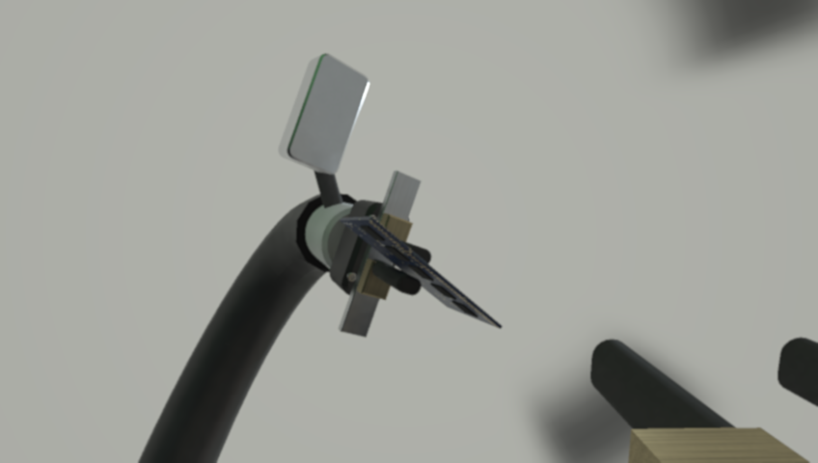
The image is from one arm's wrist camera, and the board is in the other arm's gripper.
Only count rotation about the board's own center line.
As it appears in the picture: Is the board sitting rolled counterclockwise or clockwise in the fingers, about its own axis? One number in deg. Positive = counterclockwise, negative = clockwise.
-20

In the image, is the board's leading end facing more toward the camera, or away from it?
toward
